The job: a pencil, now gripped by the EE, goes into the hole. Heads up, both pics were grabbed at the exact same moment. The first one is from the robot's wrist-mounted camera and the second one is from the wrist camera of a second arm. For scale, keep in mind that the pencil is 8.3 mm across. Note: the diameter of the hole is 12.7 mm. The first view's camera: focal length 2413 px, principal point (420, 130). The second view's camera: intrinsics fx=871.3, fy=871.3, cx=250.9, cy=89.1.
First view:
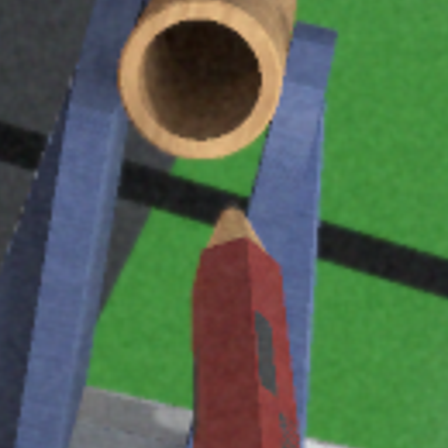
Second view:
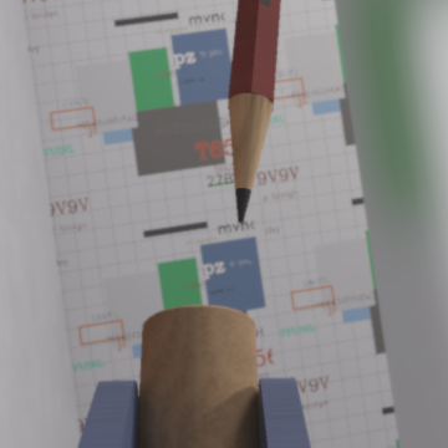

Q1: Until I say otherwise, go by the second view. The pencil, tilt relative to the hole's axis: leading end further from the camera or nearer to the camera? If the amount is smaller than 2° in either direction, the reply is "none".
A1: further
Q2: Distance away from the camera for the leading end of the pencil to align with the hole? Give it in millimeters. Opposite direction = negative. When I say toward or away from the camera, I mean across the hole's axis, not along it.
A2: 8.8
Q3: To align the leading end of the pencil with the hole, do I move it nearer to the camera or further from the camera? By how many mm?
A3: 8.8 mm further
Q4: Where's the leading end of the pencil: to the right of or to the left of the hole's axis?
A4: right
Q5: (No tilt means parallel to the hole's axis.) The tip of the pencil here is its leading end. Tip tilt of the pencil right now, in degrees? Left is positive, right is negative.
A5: +6°
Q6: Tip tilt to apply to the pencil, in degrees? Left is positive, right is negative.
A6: -6°
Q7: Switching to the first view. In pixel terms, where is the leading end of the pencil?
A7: (231, 203)
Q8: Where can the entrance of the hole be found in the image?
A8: (199, 79)
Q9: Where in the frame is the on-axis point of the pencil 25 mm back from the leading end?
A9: (237, 299)
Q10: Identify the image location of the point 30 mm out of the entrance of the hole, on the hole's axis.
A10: (177, 138)
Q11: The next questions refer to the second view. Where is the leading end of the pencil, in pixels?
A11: (240, 222)
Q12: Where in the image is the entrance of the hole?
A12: (199, 325)
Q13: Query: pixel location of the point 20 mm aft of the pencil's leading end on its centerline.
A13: (250, 103)
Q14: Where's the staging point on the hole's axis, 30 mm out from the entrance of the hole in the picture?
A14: (200, 151)
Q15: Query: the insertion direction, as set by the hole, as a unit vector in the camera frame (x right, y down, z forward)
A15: [0.03, 0.82, -0.58]
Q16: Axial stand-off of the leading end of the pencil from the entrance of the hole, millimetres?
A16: 12.3 mm
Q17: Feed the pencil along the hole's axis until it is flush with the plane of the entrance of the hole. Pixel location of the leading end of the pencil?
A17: (242, 301)
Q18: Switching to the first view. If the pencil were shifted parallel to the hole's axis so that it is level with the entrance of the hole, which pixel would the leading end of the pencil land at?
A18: (238, 176)
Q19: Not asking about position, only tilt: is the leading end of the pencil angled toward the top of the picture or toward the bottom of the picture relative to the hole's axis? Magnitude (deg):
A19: 7° up
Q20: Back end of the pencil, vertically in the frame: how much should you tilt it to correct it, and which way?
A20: 7°, up
